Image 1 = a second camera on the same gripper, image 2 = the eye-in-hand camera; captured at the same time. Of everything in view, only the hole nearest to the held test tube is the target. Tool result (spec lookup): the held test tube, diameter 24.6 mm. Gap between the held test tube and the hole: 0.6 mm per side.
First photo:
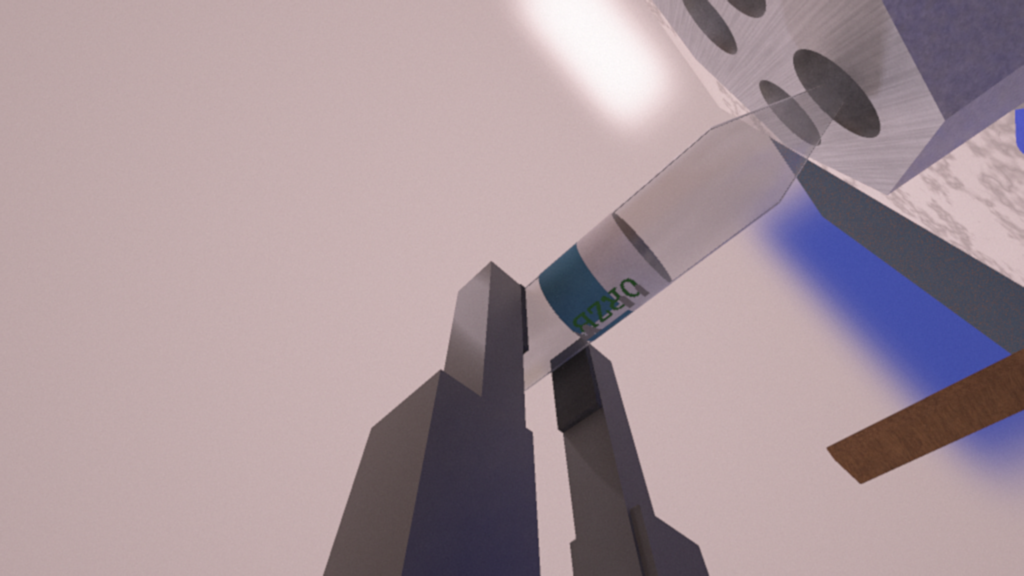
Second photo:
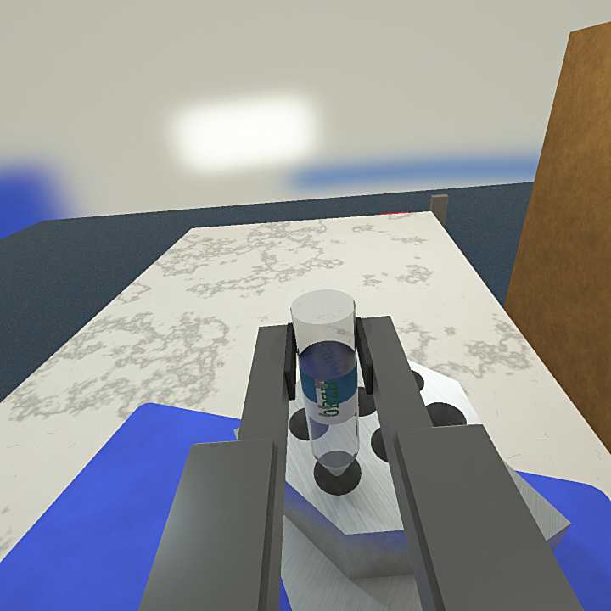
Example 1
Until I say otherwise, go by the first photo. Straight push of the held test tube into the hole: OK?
Yes. It's lined up and straight, so guide it straight in.
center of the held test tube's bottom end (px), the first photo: [832, 94]
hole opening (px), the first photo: [834, 94]
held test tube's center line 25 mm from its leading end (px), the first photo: [734, 173]
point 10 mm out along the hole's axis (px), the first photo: [792, 127]
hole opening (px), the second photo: [337, 471]
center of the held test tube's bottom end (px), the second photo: [337, 470]
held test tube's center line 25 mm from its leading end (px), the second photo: [334, 441]
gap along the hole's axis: 0 mm
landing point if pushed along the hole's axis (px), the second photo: [337, 470]
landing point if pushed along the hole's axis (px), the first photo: [833, 94]
